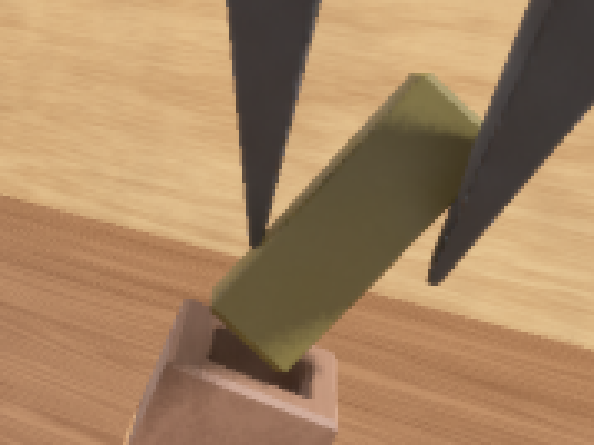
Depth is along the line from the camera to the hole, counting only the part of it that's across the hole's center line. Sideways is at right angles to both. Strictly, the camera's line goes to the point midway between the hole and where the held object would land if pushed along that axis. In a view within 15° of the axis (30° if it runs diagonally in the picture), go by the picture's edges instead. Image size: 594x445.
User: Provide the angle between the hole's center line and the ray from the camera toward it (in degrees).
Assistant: 71

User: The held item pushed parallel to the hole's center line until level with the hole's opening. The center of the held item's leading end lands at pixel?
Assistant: (232, 358)

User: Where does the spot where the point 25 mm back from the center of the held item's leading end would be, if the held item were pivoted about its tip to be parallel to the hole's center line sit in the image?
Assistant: (300, 210)

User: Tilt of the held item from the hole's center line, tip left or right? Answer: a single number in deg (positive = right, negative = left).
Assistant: -19

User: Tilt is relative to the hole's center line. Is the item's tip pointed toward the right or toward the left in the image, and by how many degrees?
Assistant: Toward the left, 19°

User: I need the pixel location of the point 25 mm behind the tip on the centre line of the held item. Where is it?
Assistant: (341, 231)

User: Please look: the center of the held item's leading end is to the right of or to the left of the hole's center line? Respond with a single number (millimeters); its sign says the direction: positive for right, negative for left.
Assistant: -5

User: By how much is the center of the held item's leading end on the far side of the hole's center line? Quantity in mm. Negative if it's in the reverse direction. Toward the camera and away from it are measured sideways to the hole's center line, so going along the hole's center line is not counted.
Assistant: -5

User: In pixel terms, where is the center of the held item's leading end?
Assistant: (244, 333)

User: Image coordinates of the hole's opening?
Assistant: (262, 360)

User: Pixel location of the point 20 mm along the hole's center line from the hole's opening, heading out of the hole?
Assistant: (306, 267)

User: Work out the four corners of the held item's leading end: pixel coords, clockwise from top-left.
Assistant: (212, 297), (276, 354), (277, 372), (209, 311)

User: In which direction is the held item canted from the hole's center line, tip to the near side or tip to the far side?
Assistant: Near side
